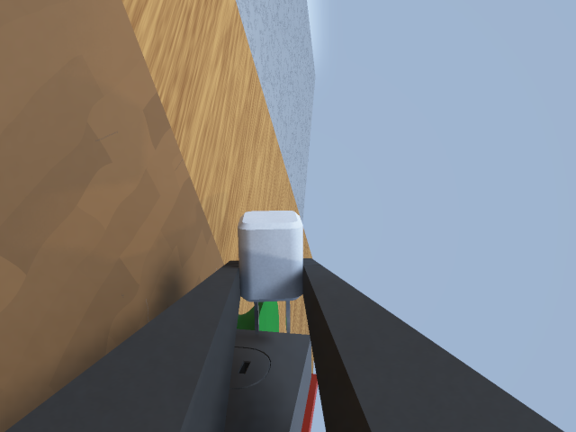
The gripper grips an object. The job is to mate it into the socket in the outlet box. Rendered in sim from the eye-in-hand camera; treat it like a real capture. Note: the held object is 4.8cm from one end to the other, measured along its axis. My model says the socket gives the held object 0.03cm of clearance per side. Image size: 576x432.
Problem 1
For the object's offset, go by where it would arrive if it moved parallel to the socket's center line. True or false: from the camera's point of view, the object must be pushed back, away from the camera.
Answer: False
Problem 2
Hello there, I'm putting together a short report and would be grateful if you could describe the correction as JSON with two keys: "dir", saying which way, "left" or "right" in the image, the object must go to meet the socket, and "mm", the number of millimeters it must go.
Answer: {"dir": "left", "mm": 18}
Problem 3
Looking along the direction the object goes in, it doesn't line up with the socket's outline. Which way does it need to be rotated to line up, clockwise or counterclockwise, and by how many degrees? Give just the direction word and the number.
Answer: clockwise 13
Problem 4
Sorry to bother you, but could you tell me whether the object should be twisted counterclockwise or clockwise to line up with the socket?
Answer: Clockwise
